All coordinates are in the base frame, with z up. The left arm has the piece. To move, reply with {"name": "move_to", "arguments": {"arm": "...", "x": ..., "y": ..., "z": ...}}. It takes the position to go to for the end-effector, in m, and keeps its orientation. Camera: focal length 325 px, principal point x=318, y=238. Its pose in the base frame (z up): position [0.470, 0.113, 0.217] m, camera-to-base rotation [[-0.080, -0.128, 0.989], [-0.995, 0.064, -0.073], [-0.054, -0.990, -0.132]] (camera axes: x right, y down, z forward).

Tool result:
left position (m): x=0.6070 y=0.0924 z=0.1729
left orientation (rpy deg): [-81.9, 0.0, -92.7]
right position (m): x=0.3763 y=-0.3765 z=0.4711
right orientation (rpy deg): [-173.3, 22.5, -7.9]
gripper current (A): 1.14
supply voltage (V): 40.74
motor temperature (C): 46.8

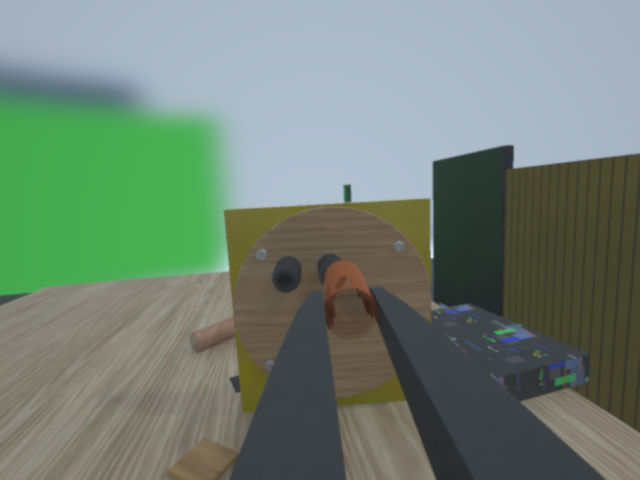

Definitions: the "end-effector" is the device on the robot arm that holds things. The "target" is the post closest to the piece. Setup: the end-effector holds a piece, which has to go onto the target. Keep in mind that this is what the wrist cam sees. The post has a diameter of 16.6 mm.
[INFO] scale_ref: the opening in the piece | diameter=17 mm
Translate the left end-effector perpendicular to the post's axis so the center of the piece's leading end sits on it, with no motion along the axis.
{"name": "move_to", "arguments": {"arm": "left", "x": 0.6072, "y": 0.0971, "z": 0.1729}}
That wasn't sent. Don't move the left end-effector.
{"name": "move_to", "arguments": {"arm": "left", "x": 0.6070, "y": 0.0924, "z": 0.1729}}
